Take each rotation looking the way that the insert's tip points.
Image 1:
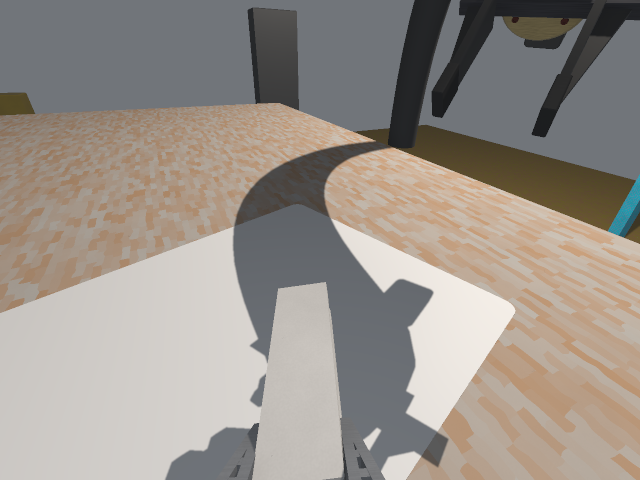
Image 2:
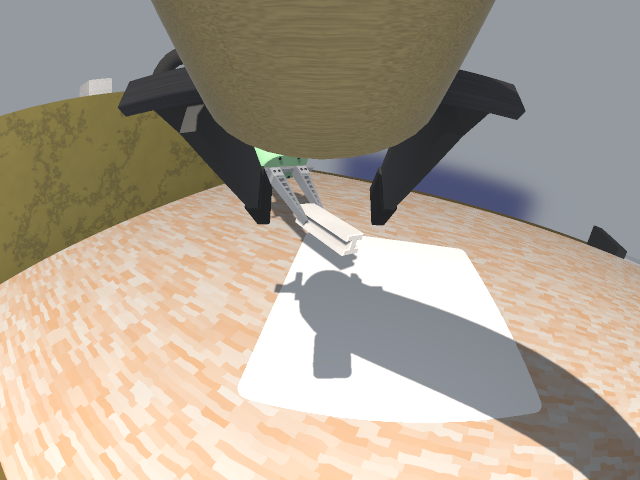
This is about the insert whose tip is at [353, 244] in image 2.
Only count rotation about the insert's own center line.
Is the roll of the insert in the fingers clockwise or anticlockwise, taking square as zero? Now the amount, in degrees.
anticlockwise, 6°
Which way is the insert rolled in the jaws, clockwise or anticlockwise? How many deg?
anticlockwise, 6°
